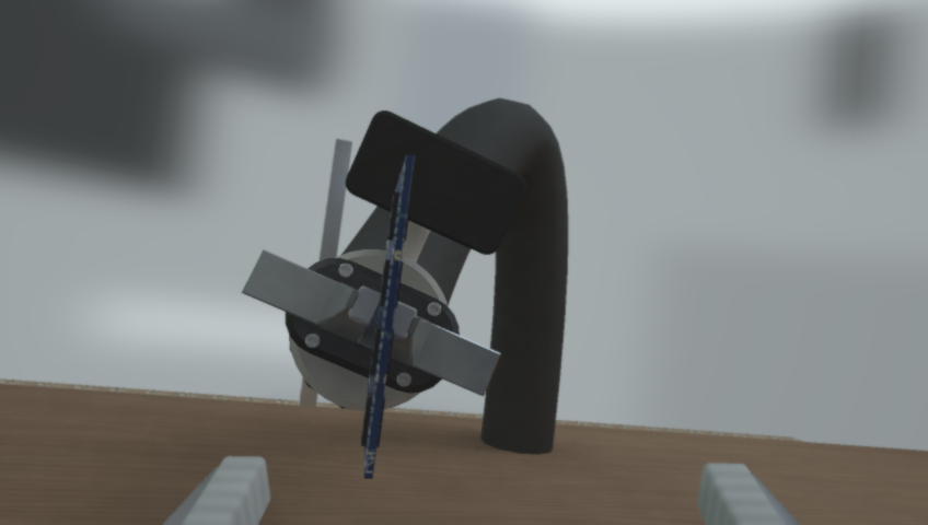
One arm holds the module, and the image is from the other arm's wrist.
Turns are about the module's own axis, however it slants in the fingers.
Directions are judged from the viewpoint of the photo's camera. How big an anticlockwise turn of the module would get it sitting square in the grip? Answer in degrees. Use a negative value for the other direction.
-17

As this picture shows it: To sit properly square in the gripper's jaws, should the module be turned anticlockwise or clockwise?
clockwise
